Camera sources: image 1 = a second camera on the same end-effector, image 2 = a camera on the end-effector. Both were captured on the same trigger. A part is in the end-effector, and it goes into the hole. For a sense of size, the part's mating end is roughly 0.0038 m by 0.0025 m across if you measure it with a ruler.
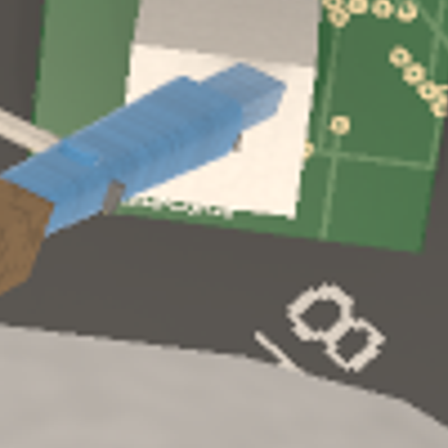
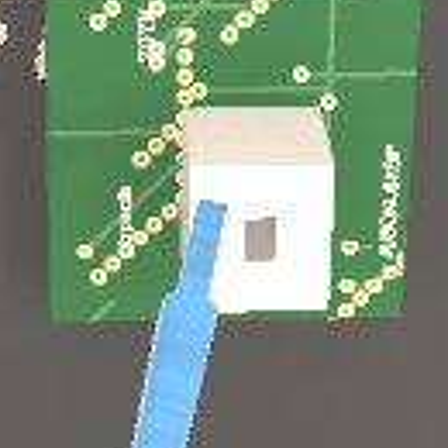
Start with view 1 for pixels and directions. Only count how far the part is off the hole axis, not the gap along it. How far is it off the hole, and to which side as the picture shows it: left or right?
2.8 mm to the right
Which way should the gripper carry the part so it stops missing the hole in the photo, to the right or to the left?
It should carry it to the left.
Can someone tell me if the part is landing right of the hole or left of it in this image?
It's landing right of it.
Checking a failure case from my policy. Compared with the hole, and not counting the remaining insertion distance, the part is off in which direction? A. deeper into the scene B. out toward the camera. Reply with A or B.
B
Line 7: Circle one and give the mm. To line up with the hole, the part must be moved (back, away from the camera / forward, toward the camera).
Back, away from the camera, 4.5 mm
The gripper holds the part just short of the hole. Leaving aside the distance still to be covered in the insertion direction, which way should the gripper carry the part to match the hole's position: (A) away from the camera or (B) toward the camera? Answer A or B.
A
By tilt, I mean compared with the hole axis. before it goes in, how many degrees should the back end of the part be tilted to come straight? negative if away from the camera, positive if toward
-12°
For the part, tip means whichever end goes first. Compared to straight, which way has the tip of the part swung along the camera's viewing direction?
Away from the camera
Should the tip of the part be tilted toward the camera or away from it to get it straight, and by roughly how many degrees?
Toward the camera, 12°
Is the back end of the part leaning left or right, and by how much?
Left, 18°
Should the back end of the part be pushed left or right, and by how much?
Right, 18°
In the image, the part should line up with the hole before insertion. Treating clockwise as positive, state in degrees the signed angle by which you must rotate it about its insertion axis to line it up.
-12°
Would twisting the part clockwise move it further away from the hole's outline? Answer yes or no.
Yes
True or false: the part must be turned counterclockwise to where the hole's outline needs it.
True
